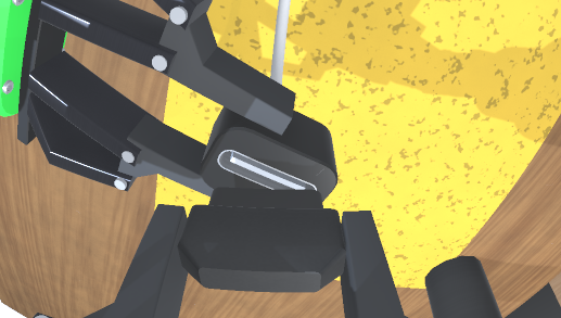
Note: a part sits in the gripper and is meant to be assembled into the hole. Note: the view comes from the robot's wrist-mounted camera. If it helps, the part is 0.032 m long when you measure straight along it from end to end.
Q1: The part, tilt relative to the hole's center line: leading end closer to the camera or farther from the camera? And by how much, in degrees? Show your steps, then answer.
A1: If it were straight, the part would be seen about 45° from end-on
It's seen about 37° from end-on
Its rear end leans 45 - 37 = 8° closer to the camera, so its leading end points farther from the camera
Final answer: 8 deg farther
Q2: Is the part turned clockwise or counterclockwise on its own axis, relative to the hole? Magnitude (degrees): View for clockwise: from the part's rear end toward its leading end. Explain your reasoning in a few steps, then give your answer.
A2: Across its leading end, its midline runs from (212,195) to (321,198)
Matched to the hole, that would run from (217,174) to (313,218)
So it's rolled about 29° counterclockwise
Final answer: 29 deg counterclockwise
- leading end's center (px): (266,198)
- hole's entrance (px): (268,177)
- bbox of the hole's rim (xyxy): [216, 147, 318, 202]
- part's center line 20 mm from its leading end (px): (262,246)
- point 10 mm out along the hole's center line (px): (266,200)
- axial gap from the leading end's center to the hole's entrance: 9.1 mm
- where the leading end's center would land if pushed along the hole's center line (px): (268,177)
